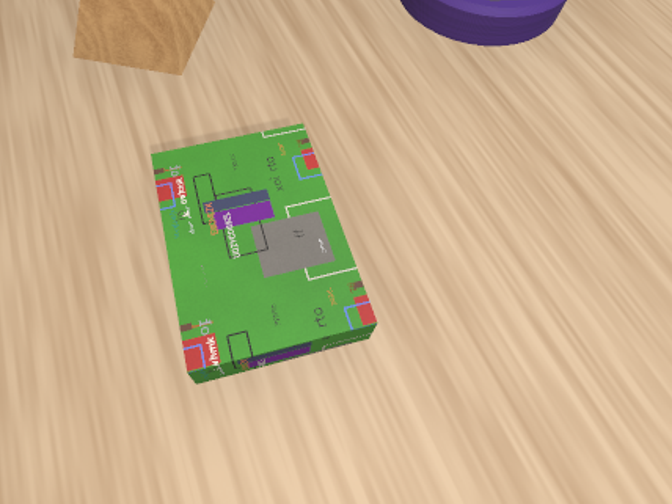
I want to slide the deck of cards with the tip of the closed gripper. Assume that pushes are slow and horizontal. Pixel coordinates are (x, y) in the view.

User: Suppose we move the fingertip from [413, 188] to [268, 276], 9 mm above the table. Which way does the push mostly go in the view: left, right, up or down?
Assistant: left

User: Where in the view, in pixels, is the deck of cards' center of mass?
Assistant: [254, 241]

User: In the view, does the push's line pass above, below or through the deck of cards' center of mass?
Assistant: Below it

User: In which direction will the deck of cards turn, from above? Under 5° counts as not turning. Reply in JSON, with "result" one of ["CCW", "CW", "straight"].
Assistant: {"result": "CW"}
